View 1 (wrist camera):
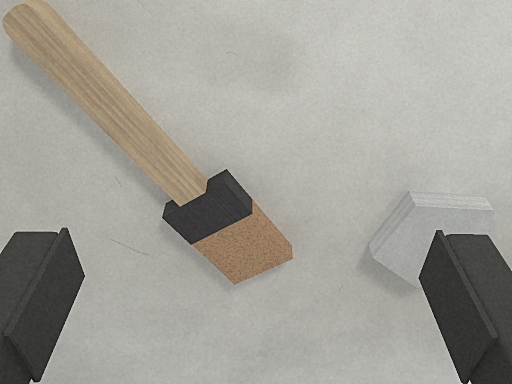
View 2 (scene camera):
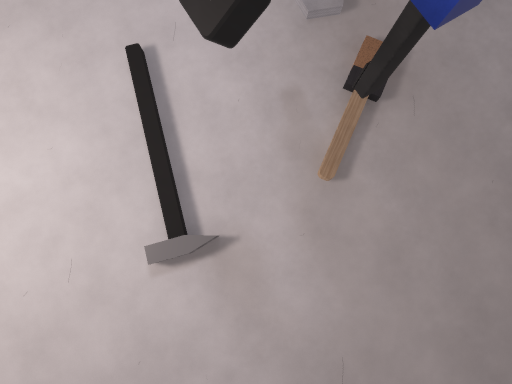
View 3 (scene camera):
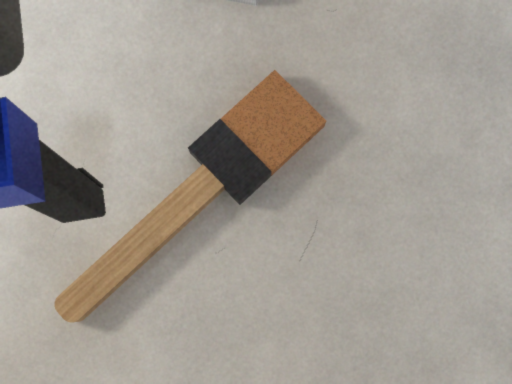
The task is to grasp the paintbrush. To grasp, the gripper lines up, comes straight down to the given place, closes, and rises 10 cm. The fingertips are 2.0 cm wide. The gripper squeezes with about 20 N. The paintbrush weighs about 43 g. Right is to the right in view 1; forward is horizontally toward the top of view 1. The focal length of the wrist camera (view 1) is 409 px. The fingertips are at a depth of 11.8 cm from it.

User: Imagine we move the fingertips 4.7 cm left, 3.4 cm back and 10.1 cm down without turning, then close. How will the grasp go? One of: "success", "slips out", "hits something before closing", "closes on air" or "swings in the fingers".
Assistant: success
